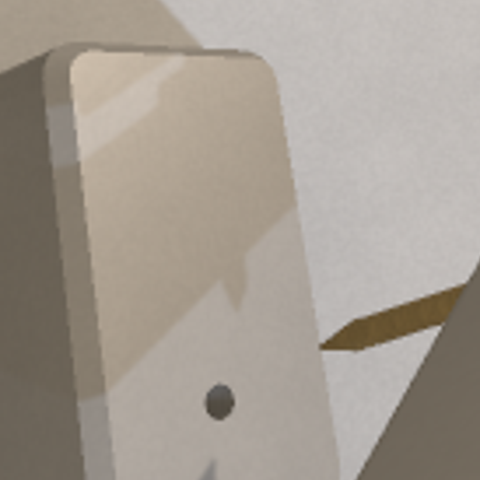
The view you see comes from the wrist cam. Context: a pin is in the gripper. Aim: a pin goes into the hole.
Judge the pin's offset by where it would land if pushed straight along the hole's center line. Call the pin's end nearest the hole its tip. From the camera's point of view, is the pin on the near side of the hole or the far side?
The far side.

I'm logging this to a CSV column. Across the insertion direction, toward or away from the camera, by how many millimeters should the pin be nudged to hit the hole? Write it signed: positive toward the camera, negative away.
3

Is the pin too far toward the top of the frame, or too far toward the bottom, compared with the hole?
Too far toward the top

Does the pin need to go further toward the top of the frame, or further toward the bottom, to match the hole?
Further toward the bottom

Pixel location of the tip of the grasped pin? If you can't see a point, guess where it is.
(320, 347)

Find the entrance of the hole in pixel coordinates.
(219, 402)

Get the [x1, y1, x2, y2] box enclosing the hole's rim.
[205, 384, 234, 420]

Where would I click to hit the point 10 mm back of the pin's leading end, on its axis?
(396, 322)

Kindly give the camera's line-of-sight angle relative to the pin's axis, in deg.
46°

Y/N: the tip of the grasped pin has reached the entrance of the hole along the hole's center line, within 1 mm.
No

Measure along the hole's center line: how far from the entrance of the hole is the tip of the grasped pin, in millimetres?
11 mm

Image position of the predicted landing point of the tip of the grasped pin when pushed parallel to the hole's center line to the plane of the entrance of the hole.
(240, 376)

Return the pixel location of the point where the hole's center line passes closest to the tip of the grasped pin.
(302, 372)
